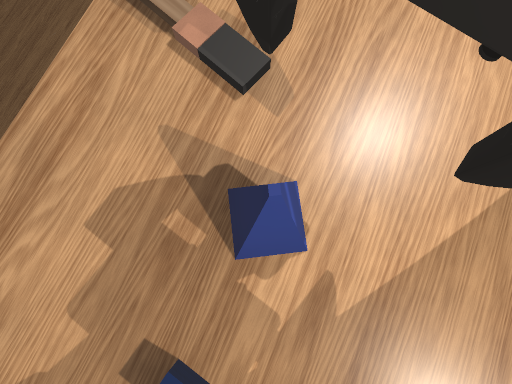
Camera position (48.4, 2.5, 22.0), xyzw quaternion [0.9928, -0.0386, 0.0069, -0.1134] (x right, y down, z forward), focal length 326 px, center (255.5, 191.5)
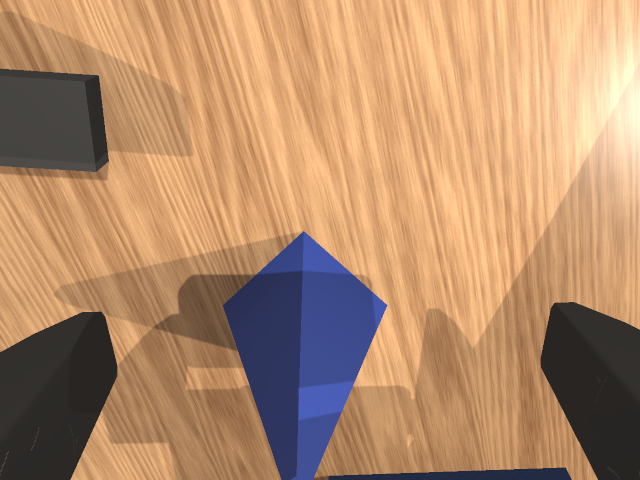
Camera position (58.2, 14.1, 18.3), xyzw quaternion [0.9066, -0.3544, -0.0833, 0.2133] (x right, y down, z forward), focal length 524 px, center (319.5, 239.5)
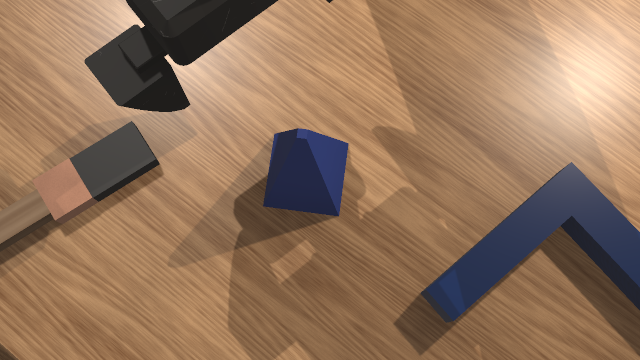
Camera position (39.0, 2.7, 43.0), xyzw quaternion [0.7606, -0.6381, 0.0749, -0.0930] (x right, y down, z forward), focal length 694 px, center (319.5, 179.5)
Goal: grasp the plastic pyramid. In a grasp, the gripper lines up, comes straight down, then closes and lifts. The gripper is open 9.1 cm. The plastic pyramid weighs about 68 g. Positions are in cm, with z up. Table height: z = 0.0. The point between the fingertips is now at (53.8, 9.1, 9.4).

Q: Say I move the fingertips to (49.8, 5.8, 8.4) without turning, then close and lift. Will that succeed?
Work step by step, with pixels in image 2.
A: Open fingertips: (133, 472) and (469, 466)
Their height above the table: 8.4 cm
Way in: clear.
The fingers overlap it by 0.2 cm from their tips.
Width at the pads: 0.9 cm
Once gripped, the pads press on it about 20° from head-on.
Weight: about 68 g
Center of mass: (303, 341), 0.0 cm horizontally from the middle of where it's gripped
The pads can hold that.
Answer: Yes.
